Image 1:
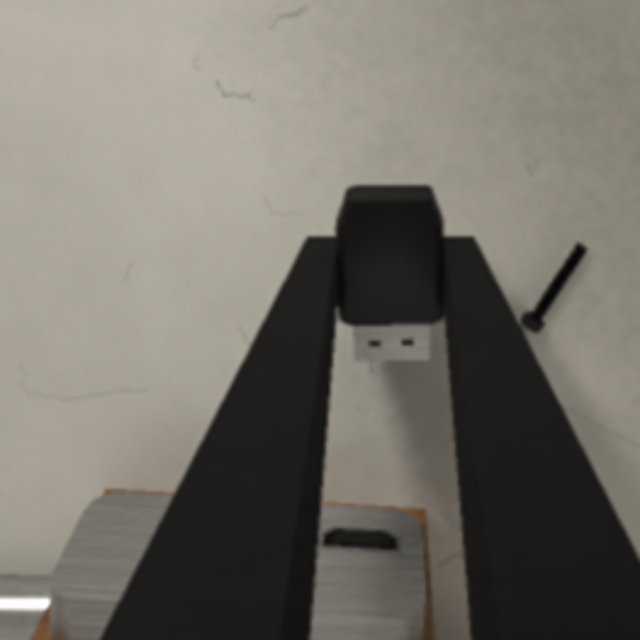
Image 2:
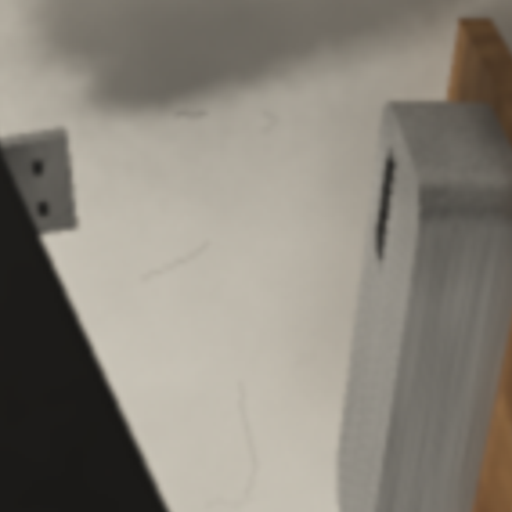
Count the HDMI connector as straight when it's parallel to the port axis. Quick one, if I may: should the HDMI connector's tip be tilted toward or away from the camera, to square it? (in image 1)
Toward
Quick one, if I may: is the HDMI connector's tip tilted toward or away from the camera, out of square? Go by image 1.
Away
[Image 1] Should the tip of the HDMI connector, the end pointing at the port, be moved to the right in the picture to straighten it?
No
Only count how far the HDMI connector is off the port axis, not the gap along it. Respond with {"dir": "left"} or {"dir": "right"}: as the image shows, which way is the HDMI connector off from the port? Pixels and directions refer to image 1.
{"dir": "right"}
